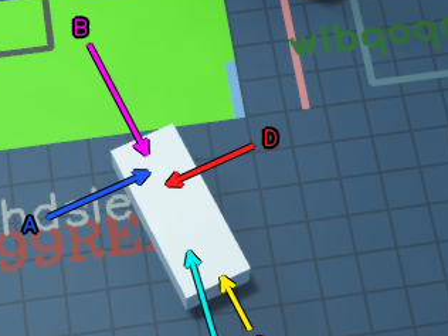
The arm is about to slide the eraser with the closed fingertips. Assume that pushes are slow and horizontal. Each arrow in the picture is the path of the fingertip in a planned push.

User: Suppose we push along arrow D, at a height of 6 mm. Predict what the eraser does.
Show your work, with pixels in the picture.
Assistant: The push goes from [252, 146] to [168, 183].
In the picture, it goes mostly left.
The center of mass is at [179, 215].
The push's line passes above the center of mass.
Pushing left, above the center of mass, turns it counterclockwise.
Answer: It slides, and turns counterclockwise by about 30° (seen from above).
